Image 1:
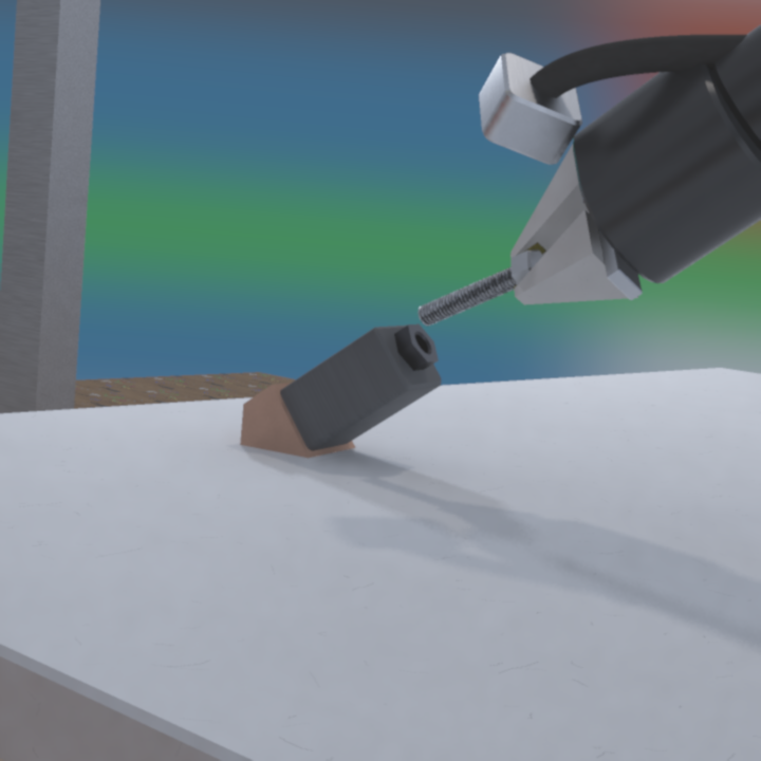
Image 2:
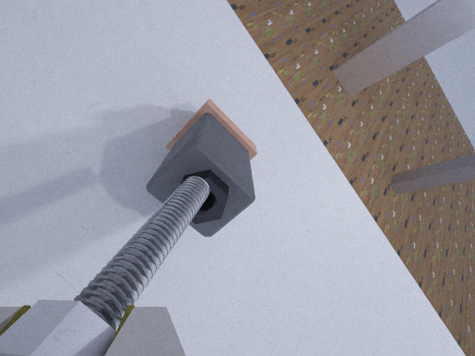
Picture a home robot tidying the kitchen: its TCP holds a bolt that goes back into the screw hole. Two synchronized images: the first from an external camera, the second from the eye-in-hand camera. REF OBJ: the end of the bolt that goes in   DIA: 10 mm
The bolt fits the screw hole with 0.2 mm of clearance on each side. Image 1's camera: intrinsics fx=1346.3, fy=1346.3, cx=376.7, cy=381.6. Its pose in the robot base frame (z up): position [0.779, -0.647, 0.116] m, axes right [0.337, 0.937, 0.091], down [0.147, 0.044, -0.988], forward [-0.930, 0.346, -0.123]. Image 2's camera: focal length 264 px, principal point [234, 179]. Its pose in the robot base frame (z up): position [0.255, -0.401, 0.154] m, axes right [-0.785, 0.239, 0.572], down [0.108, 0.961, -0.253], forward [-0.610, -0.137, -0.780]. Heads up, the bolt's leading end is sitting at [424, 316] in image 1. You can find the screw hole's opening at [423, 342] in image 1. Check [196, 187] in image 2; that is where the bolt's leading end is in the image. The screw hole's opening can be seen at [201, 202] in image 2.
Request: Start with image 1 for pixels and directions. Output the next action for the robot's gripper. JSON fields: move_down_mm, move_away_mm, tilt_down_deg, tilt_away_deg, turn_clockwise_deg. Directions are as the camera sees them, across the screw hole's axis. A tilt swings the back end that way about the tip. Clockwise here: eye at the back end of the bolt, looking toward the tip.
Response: {"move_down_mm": 10.0, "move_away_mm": 6.3, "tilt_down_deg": -8, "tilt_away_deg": 11, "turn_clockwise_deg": 0}
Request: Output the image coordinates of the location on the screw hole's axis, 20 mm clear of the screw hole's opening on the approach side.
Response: [456, 321]
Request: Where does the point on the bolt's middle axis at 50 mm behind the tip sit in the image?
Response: [512, 278]
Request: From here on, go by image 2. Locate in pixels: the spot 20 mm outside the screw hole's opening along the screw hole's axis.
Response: [195, 231]
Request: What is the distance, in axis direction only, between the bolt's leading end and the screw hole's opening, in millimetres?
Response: 11 mm
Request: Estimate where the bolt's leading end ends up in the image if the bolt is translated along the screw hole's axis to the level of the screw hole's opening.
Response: [200, 175]
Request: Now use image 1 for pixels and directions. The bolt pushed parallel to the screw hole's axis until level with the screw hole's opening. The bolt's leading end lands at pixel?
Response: [406, 327]
